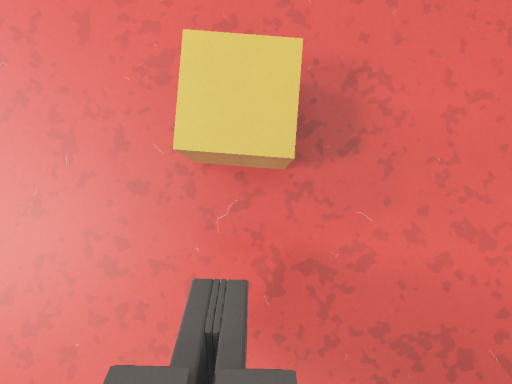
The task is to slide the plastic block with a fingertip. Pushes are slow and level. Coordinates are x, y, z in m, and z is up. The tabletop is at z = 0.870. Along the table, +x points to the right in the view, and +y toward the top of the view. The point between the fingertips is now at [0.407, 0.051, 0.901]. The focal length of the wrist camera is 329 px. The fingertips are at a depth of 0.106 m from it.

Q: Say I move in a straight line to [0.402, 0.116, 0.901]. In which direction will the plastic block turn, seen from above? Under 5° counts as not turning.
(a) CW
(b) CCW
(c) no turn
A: a
